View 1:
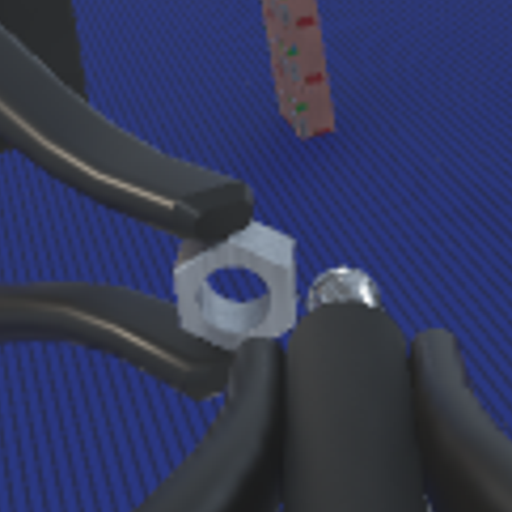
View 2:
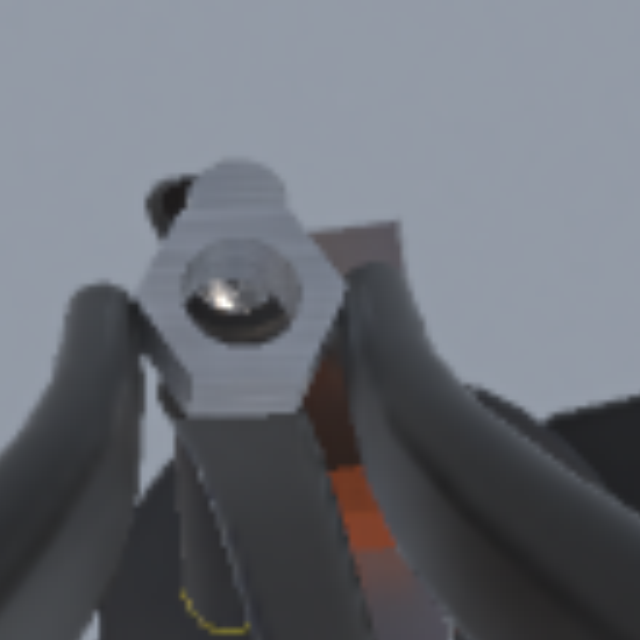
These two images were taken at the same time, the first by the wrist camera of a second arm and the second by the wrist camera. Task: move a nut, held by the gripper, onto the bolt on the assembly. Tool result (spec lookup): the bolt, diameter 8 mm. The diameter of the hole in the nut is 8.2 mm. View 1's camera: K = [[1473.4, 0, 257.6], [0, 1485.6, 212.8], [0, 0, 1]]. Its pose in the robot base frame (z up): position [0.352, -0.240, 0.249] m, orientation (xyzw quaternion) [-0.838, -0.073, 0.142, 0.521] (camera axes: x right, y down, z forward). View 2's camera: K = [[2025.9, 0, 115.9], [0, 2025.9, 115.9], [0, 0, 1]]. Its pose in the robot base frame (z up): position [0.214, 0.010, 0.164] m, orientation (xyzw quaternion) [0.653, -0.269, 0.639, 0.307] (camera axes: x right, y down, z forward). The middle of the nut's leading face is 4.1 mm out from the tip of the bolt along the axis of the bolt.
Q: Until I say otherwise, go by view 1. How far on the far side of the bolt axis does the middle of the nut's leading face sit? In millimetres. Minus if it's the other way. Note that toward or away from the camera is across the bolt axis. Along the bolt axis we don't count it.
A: 2.3
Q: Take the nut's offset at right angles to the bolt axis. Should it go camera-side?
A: Yes.
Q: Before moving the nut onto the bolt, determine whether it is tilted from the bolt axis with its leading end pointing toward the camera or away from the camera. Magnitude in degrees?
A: away, 5 degrees
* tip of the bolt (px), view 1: [343, 300]
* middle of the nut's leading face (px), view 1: [234, 299]
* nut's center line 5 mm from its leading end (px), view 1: [238, 278]
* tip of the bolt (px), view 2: [237, 203]
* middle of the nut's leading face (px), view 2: [233, 332]
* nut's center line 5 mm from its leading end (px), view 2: [239, 302]
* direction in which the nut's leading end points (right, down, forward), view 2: [-0.03, 0.50, 0.87]
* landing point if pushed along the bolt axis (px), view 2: [233, 353]
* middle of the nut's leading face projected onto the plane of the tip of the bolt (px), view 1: [232, 315]
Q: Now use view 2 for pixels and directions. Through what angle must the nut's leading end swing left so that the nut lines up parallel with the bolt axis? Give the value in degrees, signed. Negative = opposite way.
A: -4
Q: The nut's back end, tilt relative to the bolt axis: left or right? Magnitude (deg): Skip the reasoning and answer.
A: right, 4 degrees
